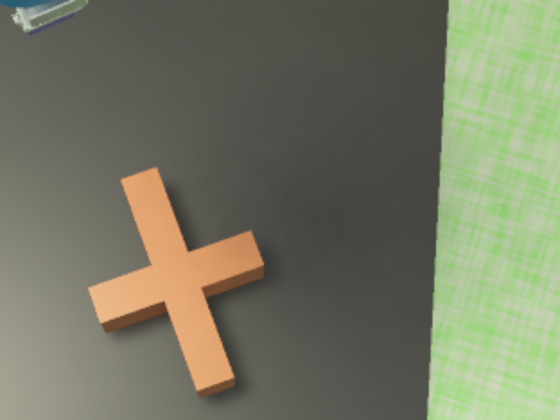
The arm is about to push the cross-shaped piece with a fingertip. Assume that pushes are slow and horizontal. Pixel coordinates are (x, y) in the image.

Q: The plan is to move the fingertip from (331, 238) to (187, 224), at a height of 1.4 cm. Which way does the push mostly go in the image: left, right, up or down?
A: left

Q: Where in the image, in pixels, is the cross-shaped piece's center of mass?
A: (177, 282)

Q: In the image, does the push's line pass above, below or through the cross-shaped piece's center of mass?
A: Above it

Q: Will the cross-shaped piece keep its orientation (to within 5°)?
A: No.
